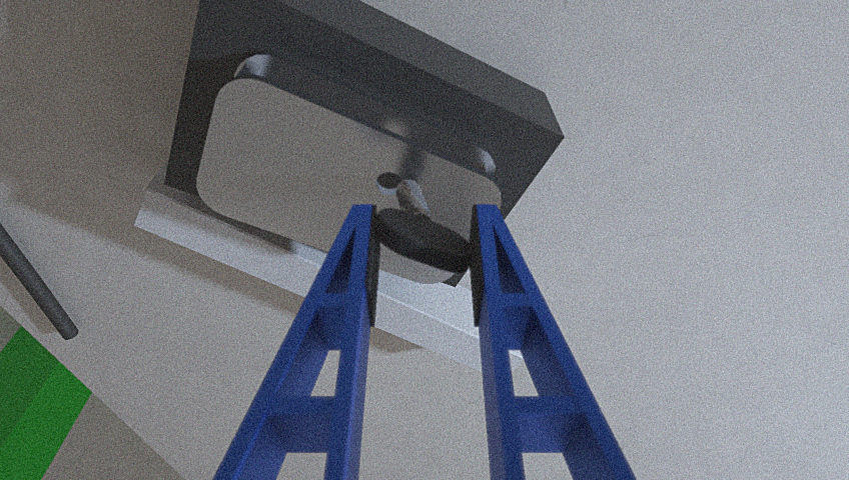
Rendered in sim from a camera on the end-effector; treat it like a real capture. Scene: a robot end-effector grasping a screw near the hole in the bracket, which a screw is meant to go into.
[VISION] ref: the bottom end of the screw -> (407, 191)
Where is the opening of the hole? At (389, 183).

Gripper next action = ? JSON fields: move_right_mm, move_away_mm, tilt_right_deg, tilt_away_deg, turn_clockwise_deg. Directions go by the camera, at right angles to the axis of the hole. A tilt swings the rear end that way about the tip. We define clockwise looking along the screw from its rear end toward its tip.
{"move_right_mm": -4.7, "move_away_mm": 0.4, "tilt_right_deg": -7, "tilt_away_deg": 14, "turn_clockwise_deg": 0}
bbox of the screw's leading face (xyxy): [395, 179, 419, 202]
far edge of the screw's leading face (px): (407, 202)
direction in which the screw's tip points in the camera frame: [-0.15, -0.43, 0.89]
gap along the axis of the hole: 3.2 mm
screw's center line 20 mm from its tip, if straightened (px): (405, 244)
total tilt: 16°
